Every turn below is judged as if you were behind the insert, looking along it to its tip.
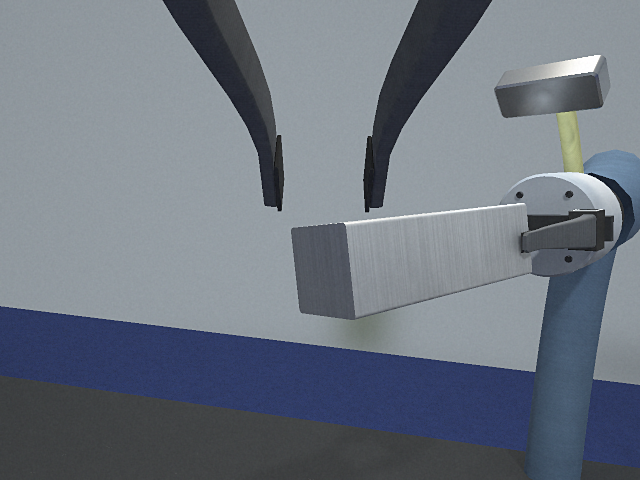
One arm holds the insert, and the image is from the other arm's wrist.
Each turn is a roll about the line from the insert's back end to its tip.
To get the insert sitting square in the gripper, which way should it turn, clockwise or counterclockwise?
Counterclockwise
